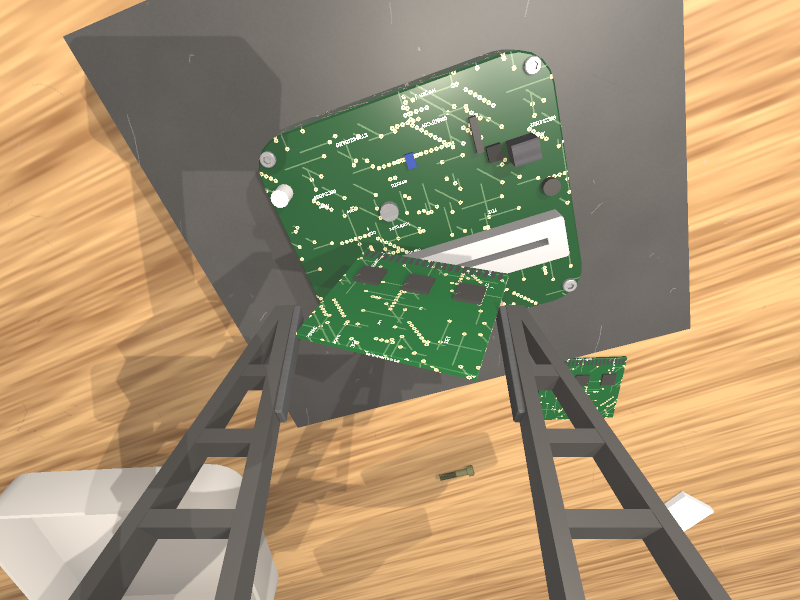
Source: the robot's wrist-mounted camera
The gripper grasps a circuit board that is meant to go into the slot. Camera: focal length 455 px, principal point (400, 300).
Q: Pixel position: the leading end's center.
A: (433, 263)

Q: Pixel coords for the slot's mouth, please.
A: (481, 261)

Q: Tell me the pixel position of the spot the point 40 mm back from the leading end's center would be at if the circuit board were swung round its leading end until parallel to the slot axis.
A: (445, 340)

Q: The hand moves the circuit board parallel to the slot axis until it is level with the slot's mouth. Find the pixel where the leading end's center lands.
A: (430, 242)

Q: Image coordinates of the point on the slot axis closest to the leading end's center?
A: (489, 283)

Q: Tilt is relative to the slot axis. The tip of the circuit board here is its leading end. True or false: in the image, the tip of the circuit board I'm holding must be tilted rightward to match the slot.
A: False

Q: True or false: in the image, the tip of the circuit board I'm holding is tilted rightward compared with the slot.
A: True

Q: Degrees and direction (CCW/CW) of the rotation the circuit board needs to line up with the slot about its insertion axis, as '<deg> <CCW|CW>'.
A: 18 CCW

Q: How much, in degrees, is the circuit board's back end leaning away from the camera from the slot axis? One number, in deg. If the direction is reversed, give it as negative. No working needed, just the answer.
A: 1

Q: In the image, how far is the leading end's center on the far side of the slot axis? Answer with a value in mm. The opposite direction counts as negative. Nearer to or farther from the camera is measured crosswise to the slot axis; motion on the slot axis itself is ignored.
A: -11.4

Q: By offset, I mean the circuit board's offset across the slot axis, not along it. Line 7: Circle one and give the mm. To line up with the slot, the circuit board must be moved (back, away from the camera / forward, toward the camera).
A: Back, away from the camera, 11.4 mm
